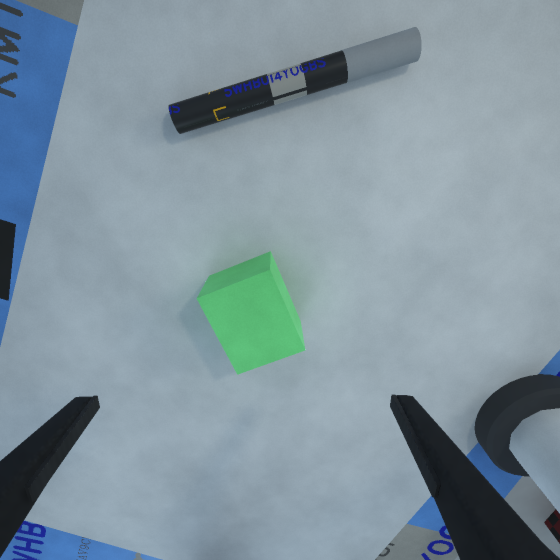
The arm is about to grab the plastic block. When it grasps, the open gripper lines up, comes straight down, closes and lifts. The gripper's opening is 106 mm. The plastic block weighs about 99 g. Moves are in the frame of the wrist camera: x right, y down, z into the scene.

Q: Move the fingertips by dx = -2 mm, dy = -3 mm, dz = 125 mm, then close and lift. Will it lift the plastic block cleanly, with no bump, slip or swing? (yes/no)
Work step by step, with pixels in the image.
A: Open fingertips: (188, 335) and (331, 335)
Their height above the table: 4 mm
Way in: clear.
The fingers overlap it by 36 mm from their tips.
They meet a corner or a slope.
That's too steep for friction to hold.
Answer: no
